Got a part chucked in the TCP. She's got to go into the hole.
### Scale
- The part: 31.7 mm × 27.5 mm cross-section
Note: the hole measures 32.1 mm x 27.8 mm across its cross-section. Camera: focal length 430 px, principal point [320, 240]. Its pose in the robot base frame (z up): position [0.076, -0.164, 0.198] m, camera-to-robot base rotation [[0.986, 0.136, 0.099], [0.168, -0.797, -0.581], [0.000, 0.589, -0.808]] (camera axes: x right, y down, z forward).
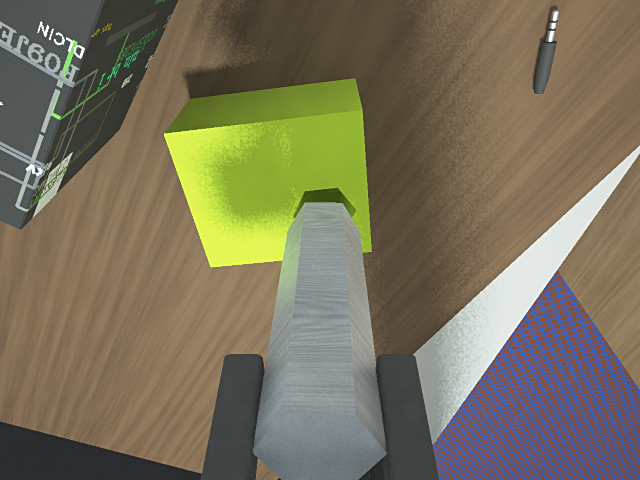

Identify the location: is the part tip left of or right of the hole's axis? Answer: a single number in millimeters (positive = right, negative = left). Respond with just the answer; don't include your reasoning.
-0.6

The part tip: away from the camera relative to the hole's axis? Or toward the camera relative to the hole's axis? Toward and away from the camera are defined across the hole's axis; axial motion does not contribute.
Toward

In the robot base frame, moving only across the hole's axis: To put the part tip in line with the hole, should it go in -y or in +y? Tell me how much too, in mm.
-y, 8.5 mm

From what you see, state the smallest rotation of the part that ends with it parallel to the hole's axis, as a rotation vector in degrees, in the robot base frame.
[5, 2, 0]

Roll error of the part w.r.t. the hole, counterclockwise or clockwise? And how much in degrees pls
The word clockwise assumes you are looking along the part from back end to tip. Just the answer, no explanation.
Clockwise, 7.0 degrees

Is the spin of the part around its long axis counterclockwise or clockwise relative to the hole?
Clockwise

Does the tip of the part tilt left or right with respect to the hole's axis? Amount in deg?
Right, 0.9 degrees

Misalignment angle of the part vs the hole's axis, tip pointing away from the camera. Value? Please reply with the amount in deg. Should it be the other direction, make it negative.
5.1

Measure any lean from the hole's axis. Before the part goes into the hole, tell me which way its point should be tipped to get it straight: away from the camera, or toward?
Toward

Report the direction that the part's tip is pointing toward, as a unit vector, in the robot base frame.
[0.03, -0.08, -1.00]
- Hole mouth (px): [324, 213]
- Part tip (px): [323, 230]
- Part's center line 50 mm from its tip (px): [322, 304]
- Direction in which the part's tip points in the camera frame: [0.02, -0.52, 0.86]

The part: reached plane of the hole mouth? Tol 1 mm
No
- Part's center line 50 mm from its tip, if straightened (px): [324, 313]
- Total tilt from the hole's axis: 5.1 degrees
